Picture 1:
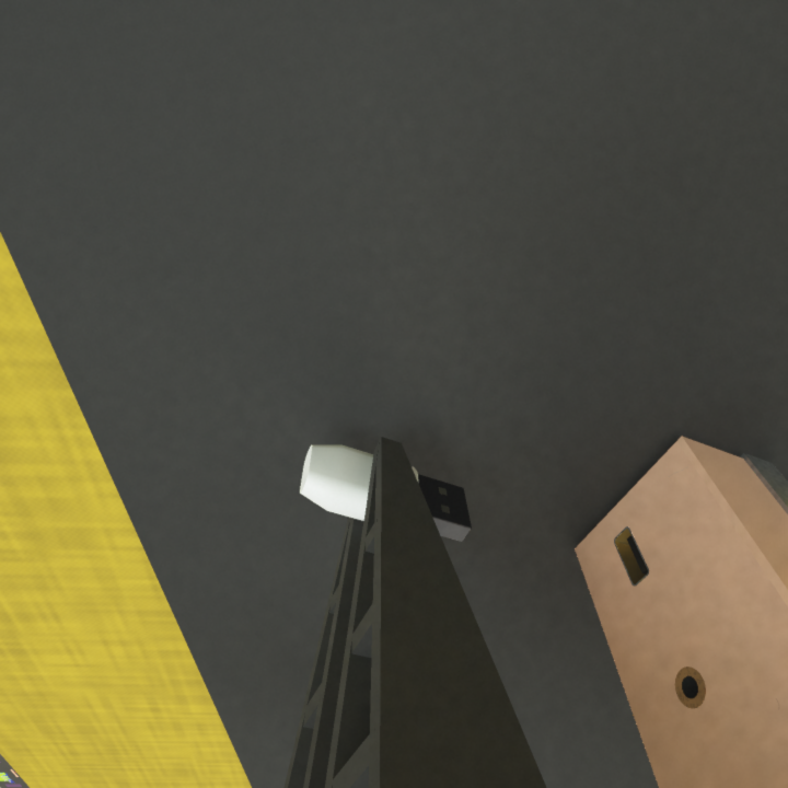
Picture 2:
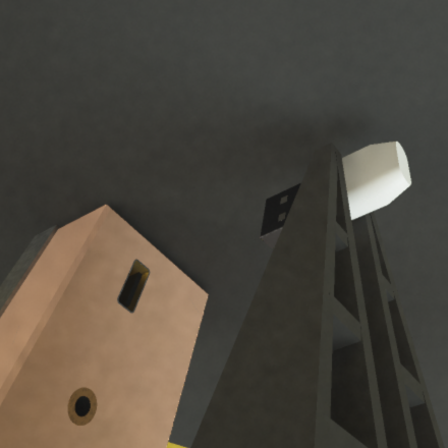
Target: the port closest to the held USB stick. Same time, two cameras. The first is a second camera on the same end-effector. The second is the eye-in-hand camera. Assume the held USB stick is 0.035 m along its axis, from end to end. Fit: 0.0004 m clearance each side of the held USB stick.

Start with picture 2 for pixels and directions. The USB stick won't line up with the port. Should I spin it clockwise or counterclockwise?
Spin it 2.2° clockwise.

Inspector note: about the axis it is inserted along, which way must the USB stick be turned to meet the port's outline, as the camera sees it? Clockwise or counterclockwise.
clockwise

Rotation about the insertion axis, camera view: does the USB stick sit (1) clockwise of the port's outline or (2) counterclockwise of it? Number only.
2

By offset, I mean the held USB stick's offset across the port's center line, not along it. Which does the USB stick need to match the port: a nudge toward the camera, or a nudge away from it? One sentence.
It needs a nudge away from the camera.

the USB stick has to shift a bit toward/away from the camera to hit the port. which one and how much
away, 1.6 mm
